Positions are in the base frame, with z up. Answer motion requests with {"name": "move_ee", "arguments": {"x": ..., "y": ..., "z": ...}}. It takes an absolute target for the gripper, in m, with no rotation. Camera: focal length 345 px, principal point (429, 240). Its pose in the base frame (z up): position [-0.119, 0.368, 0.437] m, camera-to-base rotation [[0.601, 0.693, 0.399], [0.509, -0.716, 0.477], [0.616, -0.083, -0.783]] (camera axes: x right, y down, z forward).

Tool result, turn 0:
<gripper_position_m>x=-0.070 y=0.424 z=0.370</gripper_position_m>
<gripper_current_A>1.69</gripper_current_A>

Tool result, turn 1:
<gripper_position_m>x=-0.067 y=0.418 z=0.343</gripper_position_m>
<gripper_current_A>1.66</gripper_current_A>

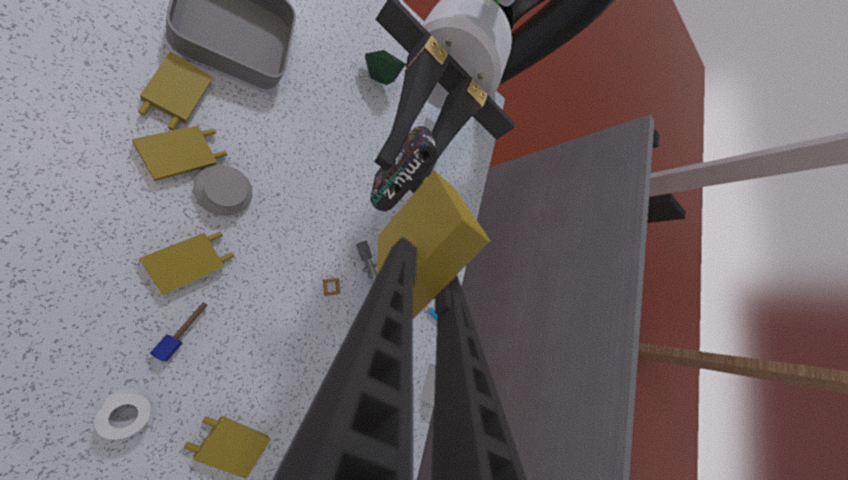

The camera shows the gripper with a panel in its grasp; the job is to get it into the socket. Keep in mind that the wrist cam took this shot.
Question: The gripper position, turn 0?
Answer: x=-0.070 y=0.424 z=0.370

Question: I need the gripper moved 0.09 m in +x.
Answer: {"name": "move_ee", "arguments": {"x": 0.023, "y": 0.418, "z": 0.343}}

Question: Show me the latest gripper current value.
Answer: 1.66 A

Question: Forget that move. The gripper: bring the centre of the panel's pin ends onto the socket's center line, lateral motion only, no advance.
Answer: {"name": "move_ee", "arguments": {"x": -0.071, "y": 0.419, "z": 0.345}}
